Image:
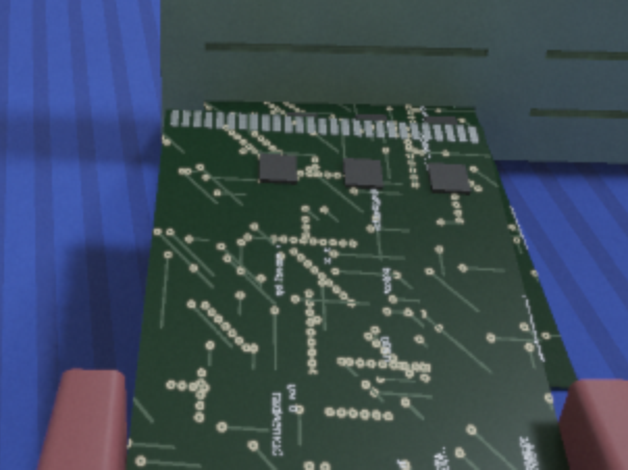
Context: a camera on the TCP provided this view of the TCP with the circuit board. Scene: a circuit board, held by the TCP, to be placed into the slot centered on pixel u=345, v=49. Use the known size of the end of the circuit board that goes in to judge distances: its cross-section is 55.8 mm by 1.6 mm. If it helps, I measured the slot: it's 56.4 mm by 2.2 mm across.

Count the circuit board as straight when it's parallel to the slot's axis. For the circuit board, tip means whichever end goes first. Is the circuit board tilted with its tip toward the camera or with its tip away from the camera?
It's tilted 6° with its tip toward the camera.

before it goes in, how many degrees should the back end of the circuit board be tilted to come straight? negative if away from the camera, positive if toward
+6°

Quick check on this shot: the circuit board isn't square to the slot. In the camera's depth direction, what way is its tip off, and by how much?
Toward the camera, 6°

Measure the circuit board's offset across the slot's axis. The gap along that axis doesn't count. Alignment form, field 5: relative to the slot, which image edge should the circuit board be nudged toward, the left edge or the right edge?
Right edge

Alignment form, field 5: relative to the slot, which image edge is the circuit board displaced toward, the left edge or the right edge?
Left edge

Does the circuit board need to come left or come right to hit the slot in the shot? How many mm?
Right, 7 mm

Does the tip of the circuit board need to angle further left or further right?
Further left

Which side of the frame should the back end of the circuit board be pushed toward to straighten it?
Right

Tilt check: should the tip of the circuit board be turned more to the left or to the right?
left

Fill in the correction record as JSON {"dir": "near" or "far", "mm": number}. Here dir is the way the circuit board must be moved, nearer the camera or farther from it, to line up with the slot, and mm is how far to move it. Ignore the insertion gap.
{"dir": "far", "mm": 3}

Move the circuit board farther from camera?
Yes

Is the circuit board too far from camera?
No
